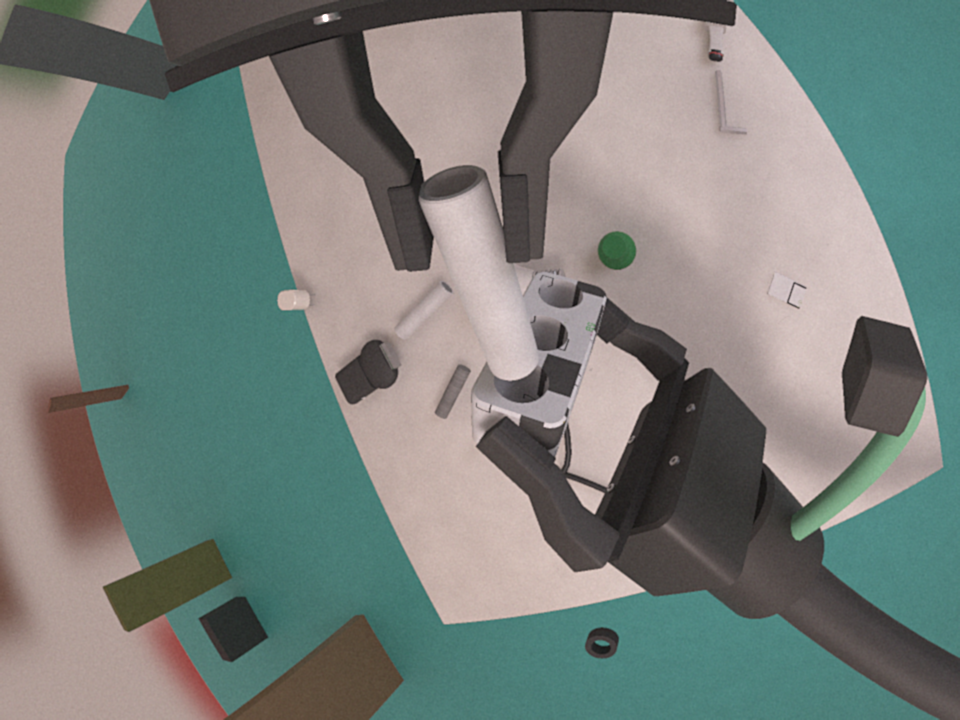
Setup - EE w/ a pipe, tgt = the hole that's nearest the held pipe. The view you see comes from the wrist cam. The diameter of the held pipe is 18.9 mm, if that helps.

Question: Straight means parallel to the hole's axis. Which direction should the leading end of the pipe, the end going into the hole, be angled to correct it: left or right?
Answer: left

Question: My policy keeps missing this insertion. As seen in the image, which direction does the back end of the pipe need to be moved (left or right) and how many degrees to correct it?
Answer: Right, 15 degrees

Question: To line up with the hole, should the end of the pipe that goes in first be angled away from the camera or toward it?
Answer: toward

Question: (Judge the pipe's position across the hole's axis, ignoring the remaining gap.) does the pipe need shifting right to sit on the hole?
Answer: yes

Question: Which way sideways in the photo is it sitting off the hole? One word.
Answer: left
